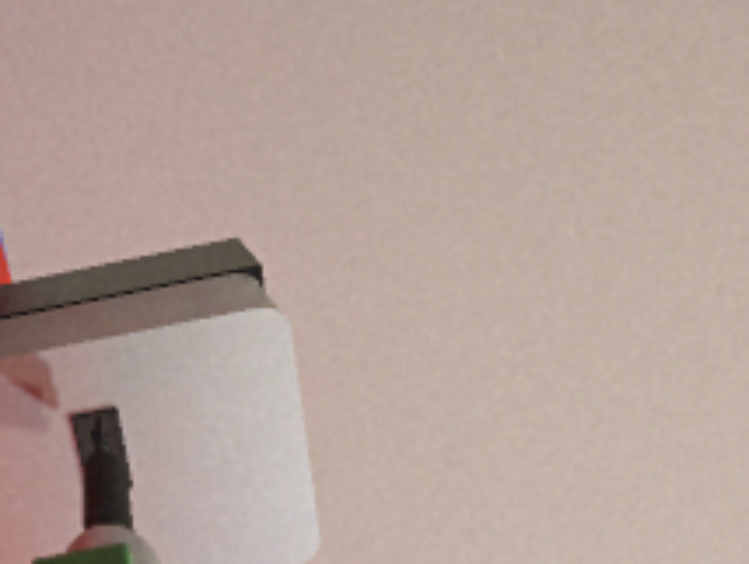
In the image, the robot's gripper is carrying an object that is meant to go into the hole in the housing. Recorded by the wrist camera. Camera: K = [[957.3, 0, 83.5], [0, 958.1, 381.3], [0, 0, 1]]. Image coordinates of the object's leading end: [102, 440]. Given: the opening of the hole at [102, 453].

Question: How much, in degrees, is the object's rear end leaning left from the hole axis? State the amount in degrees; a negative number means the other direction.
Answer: 0
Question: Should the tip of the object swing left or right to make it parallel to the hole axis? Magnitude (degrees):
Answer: 0°
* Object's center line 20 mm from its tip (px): [105, 490]
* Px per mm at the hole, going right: 5.4
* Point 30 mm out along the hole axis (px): [107, 530]
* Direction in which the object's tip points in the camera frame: [-0.01, -0.32, 0.95]
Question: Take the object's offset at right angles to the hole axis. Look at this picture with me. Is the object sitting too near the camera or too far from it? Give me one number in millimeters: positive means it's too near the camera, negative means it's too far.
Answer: +5.9 mm
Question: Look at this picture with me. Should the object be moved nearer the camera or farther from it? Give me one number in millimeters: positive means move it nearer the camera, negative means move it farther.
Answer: -5.9 mm
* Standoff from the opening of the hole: 7.9 mm
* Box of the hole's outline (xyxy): [90, 428, 114, 479]
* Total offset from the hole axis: 5.9 mm
